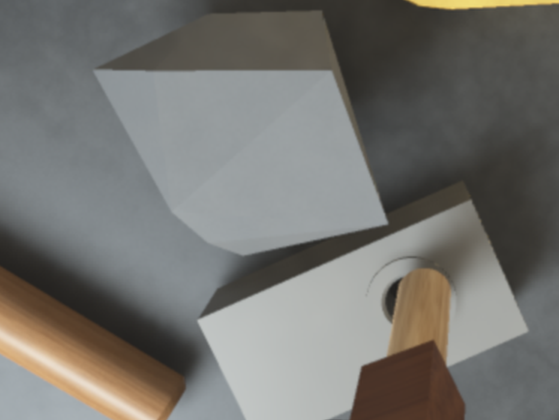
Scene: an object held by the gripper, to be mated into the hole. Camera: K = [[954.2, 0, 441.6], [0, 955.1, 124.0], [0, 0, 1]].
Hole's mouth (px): (411, 302)
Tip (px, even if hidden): (424, 289)
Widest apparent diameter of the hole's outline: 53 px
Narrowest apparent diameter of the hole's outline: 51 px
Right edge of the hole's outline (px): (437, 299)
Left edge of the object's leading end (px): (404, 290)
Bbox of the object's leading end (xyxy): [404, 271, 445, 307]
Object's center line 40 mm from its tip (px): (413, 388)
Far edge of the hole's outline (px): (413, 327)
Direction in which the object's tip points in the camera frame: [0.04, -0.29, 0.96]
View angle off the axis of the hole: 17.5 degrees
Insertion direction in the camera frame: [-0.05, -0.12, 0.99]
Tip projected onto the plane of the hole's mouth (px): (424, 285)
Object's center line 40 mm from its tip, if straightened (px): (431, 353)

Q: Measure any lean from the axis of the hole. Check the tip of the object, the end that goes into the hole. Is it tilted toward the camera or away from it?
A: Toward the camera

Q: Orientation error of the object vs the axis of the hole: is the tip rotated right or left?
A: Right

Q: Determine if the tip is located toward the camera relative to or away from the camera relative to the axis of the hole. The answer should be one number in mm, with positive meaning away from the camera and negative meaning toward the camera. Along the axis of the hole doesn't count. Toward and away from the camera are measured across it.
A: -4

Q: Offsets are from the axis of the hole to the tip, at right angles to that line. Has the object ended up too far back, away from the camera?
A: No
